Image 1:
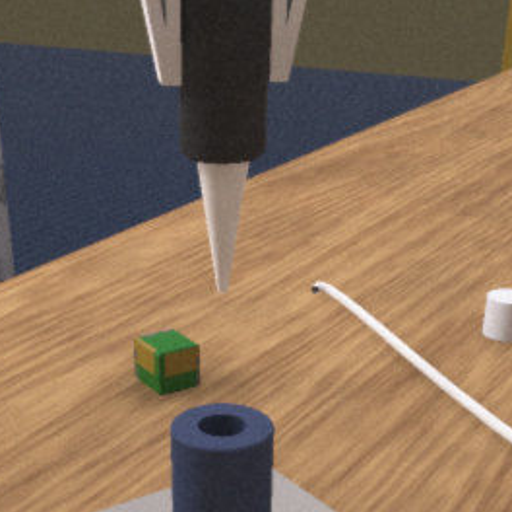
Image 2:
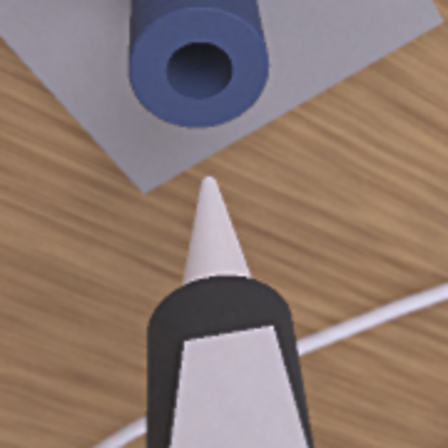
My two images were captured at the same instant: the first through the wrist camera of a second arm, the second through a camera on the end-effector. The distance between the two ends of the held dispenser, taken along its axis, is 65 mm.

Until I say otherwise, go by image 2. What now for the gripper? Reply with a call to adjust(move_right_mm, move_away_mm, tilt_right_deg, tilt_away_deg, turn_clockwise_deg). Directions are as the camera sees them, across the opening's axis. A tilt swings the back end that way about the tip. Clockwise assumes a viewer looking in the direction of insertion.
adjust(0.0, 0.0, 0, 0, 0)

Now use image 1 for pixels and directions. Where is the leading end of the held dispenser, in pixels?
(222, 290)

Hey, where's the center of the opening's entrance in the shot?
(222, 425)

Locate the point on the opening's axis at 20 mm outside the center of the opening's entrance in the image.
(222, 342)

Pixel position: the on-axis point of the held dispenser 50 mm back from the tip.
(223, 31)

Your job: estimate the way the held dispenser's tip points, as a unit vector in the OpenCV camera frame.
[0.01, 0.86, 0.51]

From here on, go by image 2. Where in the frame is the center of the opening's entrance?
(199, 70)

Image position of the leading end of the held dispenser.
(208, 183)

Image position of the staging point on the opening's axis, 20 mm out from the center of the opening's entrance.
(205, 137)

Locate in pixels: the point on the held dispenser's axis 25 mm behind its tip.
(218, 307)

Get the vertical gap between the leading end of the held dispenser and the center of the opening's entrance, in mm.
32 mm

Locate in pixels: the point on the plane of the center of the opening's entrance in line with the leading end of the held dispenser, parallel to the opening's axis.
(199, 71)

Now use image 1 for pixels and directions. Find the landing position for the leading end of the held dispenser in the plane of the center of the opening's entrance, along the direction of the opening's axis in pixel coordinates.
(222, 425)
